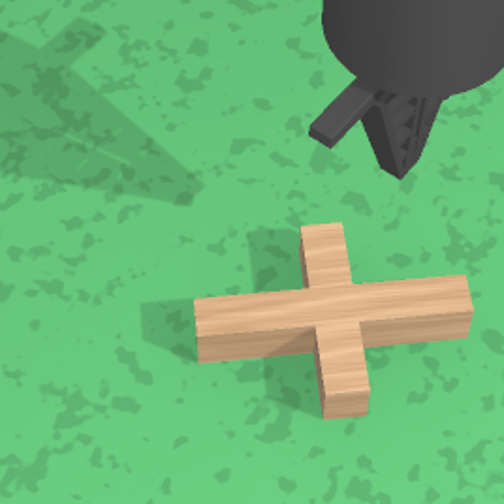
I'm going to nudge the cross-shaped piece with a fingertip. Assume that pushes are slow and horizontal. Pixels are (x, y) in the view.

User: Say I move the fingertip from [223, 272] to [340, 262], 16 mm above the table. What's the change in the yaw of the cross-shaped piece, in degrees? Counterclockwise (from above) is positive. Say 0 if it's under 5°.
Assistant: -25
